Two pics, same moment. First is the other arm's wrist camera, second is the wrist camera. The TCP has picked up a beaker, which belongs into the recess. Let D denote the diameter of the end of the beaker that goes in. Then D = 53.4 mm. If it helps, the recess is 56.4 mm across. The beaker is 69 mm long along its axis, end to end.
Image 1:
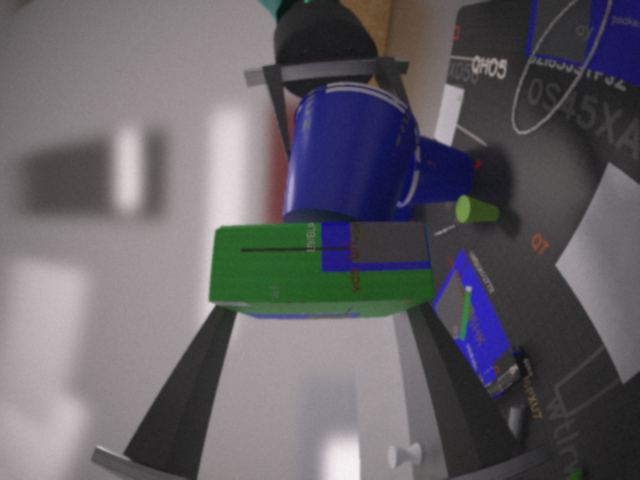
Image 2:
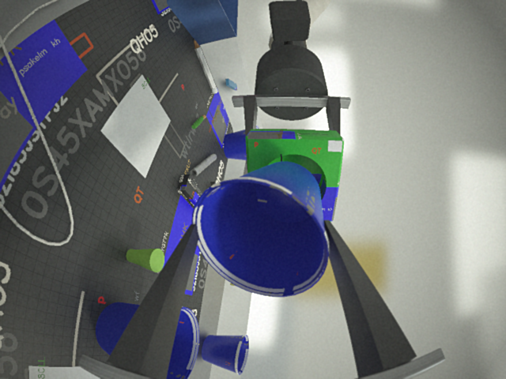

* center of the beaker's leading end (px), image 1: (332, 232)
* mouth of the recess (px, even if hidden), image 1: (322, 255)
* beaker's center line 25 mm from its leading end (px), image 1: (342, 190)
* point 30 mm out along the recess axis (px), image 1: (321, 202)
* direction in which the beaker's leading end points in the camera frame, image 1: [-0.24, 0.93, -0.27]
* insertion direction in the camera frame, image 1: [0.01, 0.95, -0.32]
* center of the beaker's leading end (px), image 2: (286, 194)
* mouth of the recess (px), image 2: (293, 186)
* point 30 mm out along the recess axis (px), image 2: (294, 205)
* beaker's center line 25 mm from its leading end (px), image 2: (277, 209)
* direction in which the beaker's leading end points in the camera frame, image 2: [0.40, -0.42, 0.81]
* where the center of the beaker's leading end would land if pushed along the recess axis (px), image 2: (286, 187)
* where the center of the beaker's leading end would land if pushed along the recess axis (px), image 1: (333, 256)

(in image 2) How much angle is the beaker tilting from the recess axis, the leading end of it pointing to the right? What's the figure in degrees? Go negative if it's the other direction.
+14

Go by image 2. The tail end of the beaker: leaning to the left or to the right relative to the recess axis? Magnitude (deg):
14° left

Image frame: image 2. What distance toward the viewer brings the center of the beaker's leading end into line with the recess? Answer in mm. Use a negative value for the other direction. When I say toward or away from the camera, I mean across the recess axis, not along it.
+0.3

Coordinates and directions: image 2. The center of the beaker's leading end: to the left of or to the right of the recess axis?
left

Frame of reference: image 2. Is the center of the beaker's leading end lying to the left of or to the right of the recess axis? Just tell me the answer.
left

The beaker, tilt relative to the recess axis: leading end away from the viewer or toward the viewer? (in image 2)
away

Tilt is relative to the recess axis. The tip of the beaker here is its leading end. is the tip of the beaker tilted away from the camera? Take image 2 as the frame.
yes

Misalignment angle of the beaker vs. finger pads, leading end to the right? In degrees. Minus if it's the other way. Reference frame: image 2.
+22
